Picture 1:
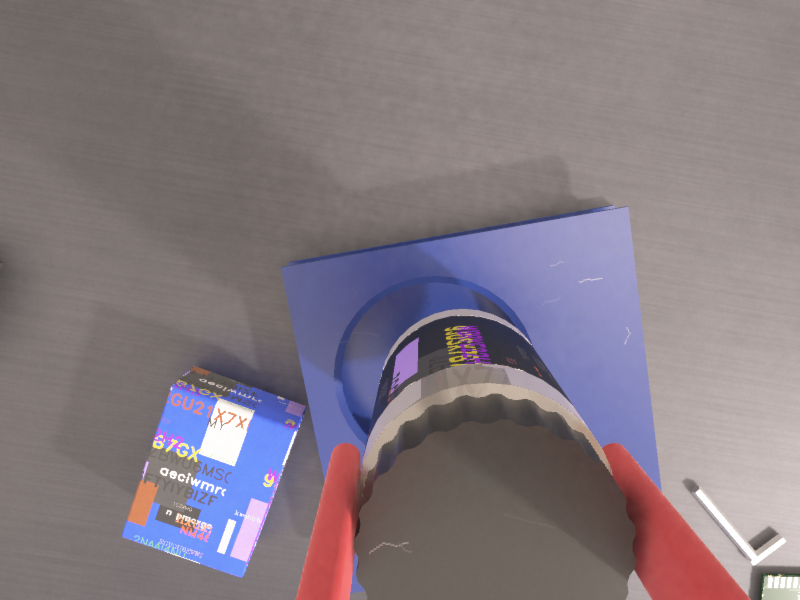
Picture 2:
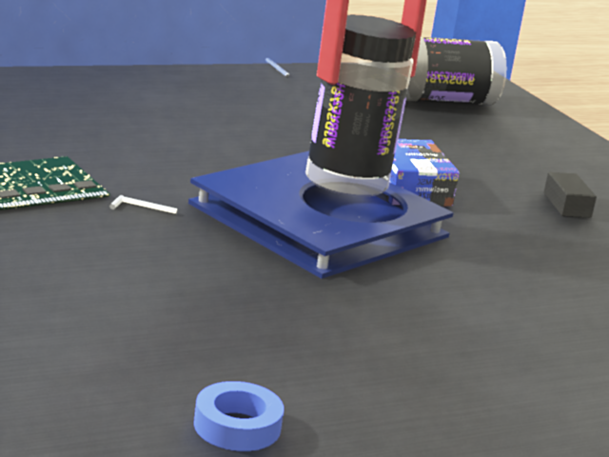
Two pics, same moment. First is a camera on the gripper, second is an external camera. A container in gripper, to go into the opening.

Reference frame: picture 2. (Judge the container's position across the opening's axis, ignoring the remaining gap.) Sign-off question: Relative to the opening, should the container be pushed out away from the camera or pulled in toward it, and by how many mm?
Out away from the camera, 4.2 mm
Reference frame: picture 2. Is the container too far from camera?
No
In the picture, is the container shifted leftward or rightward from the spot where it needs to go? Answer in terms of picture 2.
It's shifted leftward.
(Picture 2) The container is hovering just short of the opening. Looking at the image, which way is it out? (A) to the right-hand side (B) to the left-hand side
B
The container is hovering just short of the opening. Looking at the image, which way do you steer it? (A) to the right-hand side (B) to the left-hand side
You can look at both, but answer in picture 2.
A
